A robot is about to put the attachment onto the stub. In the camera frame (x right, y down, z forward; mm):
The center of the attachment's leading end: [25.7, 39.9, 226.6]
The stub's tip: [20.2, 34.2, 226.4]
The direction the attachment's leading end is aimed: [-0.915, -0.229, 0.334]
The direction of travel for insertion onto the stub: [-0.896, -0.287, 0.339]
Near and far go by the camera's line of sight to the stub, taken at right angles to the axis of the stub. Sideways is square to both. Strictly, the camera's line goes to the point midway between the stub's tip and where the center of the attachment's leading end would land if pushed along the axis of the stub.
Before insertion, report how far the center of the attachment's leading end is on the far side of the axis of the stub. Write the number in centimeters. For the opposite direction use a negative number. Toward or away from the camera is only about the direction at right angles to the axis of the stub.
0.30
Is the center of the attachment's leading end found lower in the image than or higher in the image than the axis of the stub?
Lower
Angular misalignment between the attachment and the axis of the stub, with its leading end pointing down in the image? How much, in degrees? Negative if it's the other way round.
4
